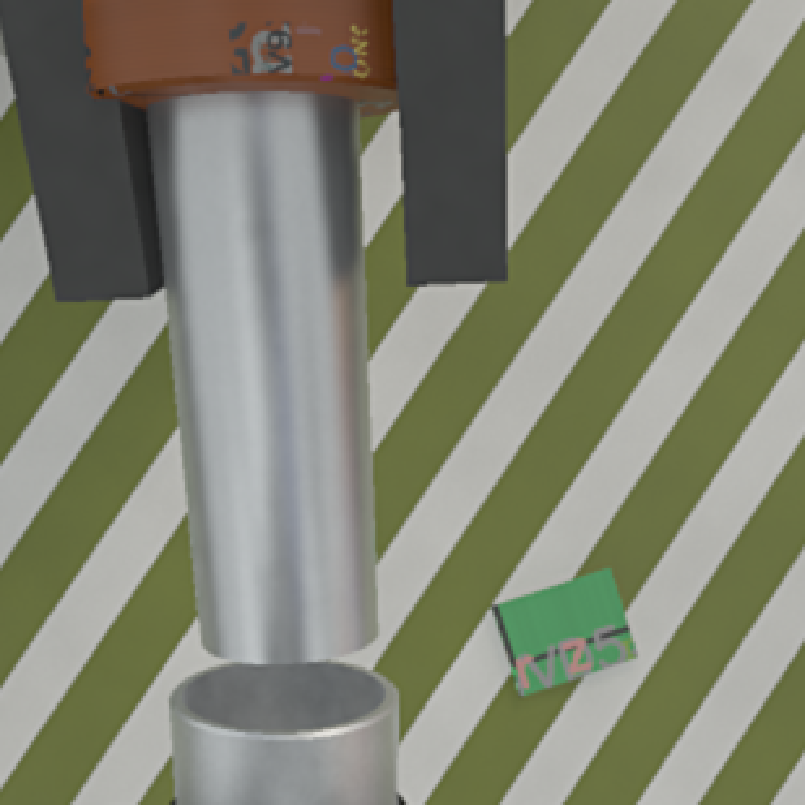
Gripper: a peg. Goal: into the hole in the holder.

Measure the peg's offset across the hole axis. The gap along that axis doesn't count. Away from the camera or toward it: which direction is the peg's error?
Toward the camera.
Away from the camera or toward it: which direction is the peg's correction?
Away from the camera.
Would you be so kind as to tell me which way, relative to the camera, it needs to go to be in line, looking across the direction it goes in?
Away from the camera
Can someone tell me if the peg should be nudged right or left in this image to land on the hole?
It should be nudged left.
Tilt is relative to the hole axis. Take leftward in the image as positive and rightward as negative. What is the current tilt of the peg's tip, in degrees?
-3°
